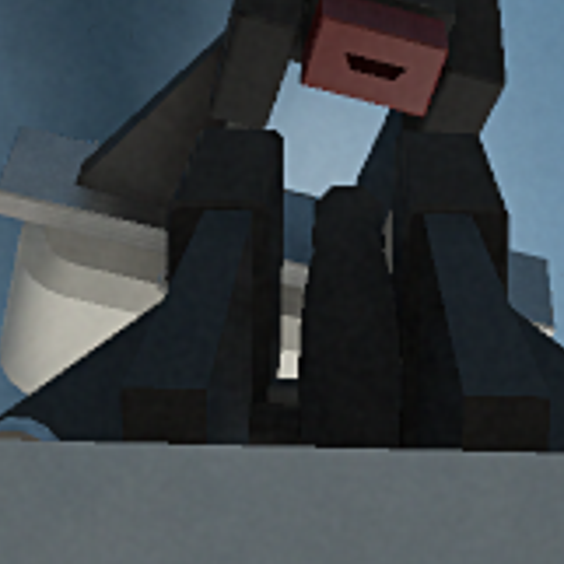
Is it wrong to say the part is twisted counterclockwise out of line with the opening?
No

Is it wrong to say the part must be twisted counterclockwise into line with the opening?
Yes

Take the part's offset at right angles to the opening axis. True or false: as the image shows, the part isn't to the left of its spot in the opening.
False

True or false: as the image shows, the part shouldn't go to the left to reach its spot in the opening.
True

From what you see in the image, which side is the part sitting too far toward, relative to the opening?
The left

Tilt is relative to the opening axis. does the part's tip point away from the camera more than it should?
no

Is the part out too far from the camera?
Yes
